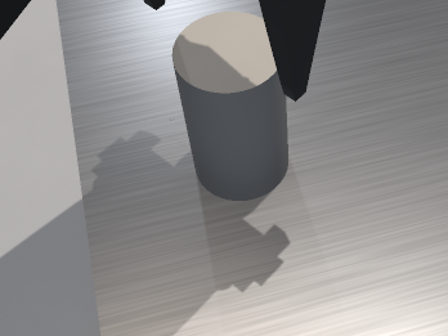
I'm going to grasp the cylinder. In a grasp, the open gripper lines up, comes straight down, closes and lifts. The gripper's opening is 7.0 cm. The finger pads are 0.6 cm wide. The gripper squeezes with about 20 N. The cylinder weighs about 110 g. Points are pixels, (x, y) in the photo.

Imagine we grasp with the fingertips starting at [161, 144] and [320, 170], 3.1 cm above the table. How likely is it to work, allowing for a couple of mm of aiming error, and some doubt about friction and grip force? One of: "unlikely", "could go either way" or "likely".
could go either way
